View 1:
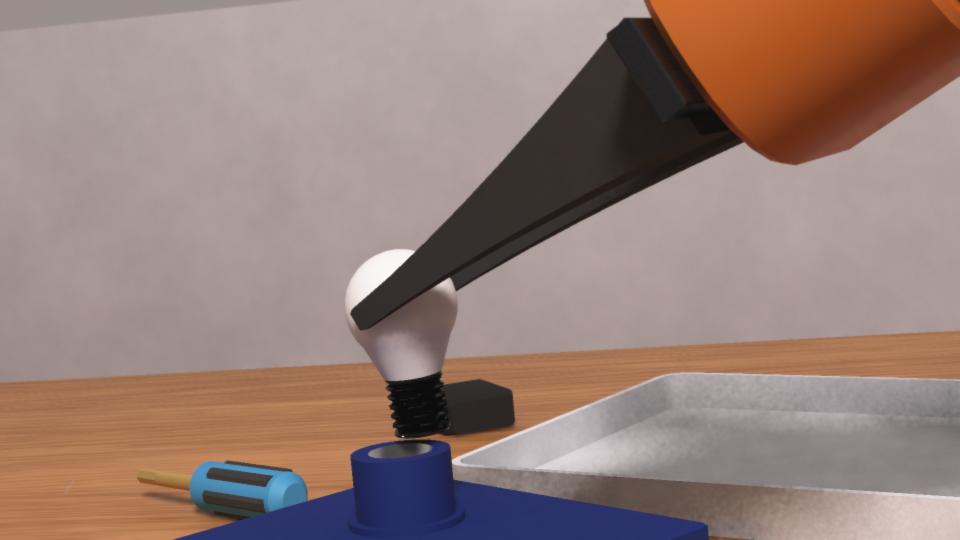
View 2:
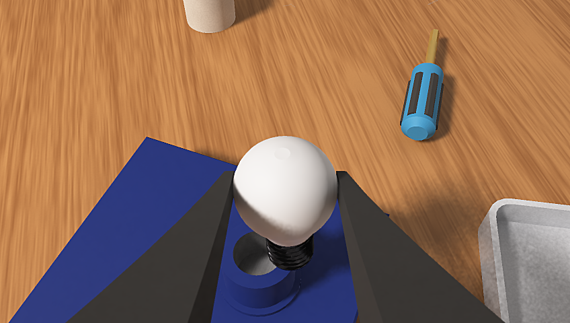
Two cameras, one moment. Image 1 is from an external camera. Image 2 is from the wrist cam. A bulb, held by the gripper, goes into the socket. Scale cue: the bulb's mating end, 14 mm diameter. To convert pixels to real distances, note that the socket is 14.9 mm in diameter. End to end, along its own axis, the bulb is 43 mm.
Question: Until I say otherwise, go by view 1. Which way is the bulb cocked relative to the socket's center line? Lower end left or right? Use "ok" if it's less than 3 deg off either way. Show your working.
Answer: Lower end at (422, 431)
30 mm back along its center line: (401, 306)
If it were straight, that would be at (410, 304)
The difference has a component of 9.5 px left
At about 4.31 px/mm, that's 9.5 / 4.31 = 2.2 mm
Its top leans asin(2.2 / 30) = 4° that way, so its lower end points right
Answer: right
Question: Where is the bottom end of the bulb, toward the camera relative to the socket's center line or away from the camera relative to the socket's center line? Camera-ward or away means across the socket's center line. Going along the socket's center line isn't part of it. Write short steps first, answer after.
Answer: View 1: lower end at (422, 431), socket at (400, 450)
View 2: lower end at (290, 251), socket at (257, 252)
Let g be the gap along the axis, d the offset away from view 1's camera, and s the offset to the right in view 1
s ≈ 5.6 mm
In view 1 it looks 4.0 mm out along the axis: 0.98 g + 0.21 d = 4.0
In view 2 it looks 9.8 mm across the axis (right is positive): 0.92 d + 0.39 s = 9.8
Solving: g = 2.3 mm, d = 8.3 mm
Answer: away
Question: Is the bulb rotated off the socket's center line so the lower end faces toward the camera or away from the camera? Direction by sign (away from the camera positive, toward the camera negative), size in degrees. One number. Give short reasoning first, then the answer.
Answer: Lower end at (422, 431)
30 mm back along its center line: (401, 306)
If it were straight, that would be at (410, 304)
The difference has a component of 0.3 px toward the camera
At about 0.53 px/mm, that's 0.3 / 0.53 = 0.6 mm
Its top leans asin(0.6 / 30) = 1° that way, so its lower end points away from the camera
Answer: +1
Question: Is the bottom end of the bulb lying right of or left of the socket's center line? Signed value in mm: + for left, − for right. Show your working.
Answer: Lower end at (422, 431), socket at (400, 450)
Gap along the axis ≈ 2.3 mm
Pushed straight in, it lands at (423, 440)
Its miss has a component of 24.1 px right
Scale that way ≈ 4.31 px/mm
Offset = 24.1 / 4.31 = 5.6 mm
Answer: -5.6
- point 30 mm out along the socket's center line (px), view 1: (387, 321)
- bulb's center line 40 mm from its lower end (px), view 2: (283, 162)
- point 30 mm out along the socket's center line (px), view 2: (252, 196)
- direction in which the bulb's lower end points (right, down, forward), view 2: [0.05, 0.65, 0.76]
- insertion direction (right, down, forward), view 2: [0.00, 0.61, 0.80]
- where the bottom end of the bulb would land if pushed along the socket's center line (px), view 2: (290, 254)
